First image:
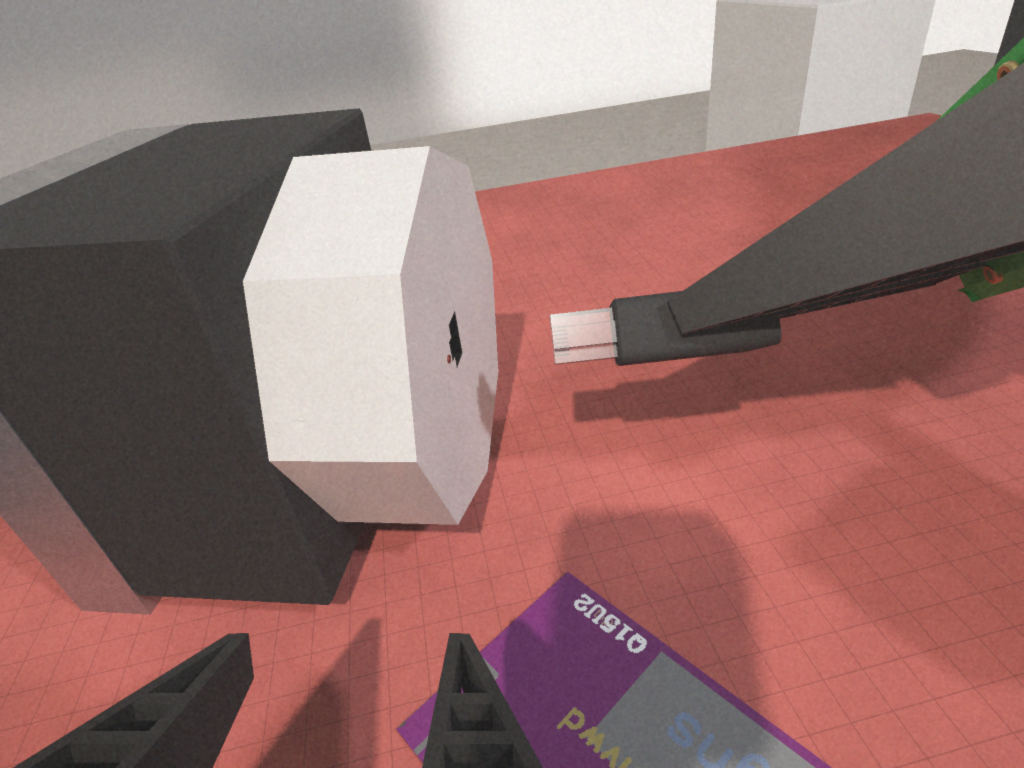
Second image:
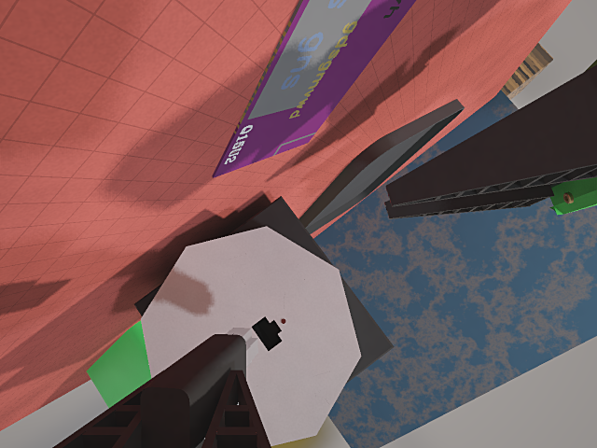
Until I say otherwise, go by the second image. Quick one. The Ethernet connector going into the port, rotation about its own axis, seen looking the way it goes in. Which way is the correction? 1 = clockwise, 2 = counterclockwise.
2
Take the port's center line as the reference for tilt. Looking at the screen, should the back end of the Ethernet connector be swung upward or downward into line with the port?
upward
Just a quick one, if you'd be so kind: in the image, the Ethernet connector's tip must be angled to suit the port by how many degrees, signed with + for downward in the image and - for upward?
+5.7°
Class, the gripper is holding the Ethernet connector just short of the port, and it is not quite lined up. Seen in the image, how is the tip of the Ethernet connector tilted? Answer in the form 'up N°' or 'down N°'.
up 5.7°
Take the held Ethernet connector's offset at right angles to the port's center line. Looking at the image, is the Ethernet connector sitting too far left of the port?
Yes
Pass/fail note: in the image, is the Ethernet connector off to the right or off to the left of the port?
Off to the left
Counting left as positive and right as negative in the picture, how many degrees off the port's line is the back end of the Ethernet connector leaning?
6.0°
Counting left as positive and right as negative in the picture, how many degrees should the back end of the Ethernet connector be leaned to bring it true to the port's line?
-6.0°
